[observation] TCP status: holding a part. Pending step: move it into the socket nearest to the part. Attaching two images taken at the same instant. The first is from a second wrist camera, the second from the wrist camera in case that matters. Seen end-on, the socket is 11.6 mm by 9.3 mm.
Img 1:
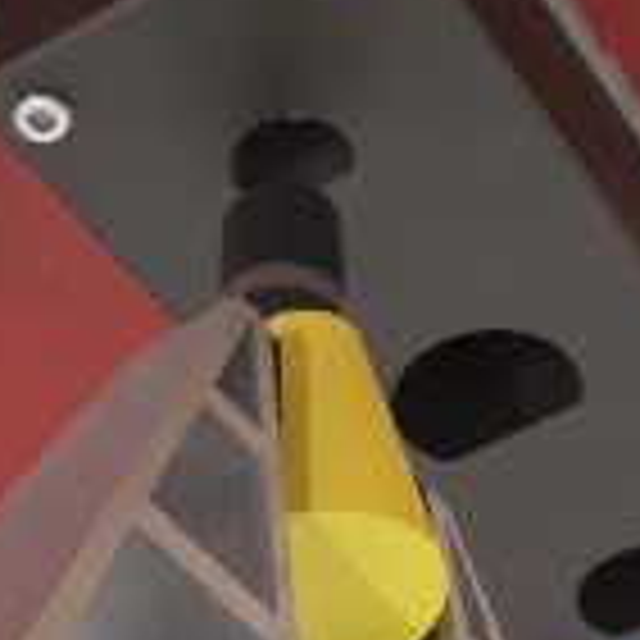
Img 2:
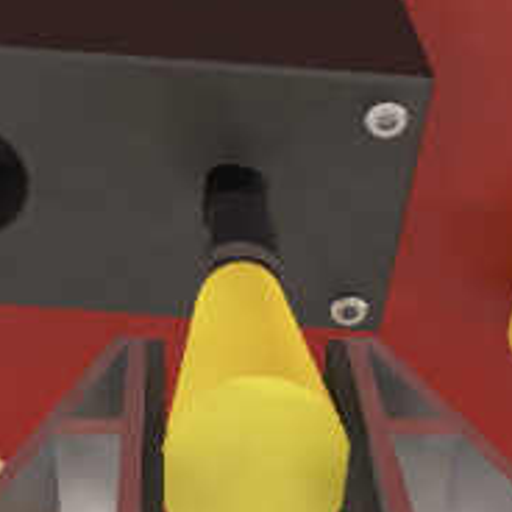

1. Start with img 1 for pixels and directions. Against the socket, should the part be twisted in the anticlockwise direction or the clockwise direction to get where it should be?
clockwise
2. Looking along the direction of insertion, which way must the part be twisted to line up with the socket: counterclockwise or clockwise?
clockwise
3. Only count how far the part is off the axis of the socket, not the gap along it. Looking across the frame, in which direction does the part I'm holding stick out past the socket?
To the left.
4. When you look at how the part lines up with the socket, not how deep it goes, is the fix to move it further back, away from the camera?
No
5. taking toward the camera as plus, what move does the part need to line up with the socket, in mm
+1 mm
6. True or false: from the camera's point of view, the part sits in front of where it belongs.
False
